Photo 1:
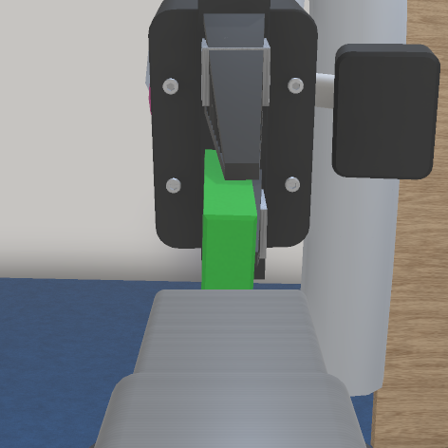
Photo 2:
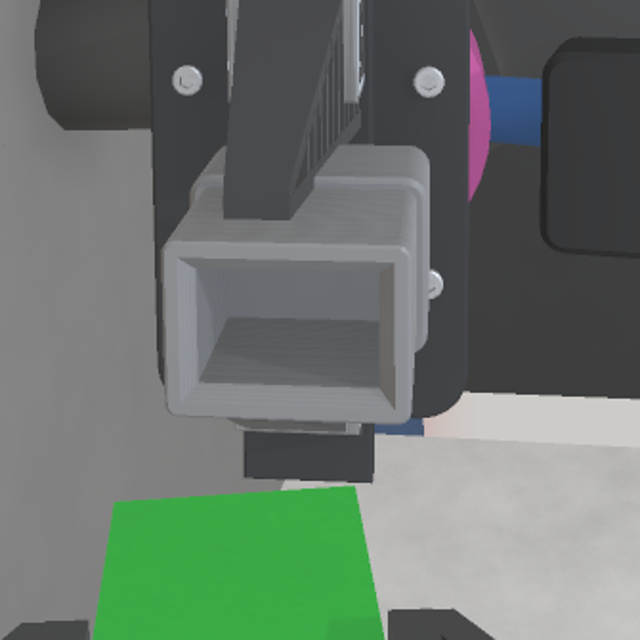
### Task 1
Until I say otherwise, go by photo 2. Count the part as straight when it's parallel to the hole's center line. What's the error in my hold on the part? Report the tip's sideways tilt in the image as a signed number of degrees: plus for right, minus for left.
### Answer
-9°
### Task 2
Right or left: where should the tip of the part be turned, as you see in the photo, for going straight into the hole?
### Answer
right
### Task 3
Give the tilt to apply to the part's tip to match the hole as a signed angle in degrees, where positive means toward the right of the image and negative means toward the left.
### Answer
+9°
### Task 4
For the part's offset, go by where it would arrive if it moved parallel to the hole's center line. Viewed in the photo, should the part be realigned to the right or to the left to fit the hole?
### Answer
Left
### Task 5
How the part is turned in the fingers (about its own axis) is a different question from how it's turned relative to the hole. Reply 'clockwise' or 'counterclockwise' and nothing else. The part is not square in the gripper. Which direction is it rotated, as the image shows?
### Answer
counterclockwise
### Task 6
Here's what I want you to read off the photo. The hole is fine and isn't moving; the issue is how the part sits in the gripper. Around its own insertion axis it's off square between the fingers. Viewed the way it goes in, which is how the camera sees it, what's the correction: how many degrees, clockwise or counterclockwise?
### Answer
2 degrees clockwise
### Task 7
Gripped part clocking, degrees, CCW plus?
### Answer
+2°
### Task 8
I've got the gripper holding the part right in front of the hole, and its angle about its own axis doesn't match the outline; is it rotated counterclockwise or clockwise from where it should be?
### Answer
It's rotated 2° counterclockwise from where it should be.
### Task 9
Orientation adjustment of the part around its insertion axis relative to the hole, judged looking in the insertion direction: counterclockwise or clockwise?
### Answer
clockwise
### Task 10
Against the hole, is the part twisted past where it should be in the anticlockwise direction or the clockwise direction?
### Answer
anticlockwise
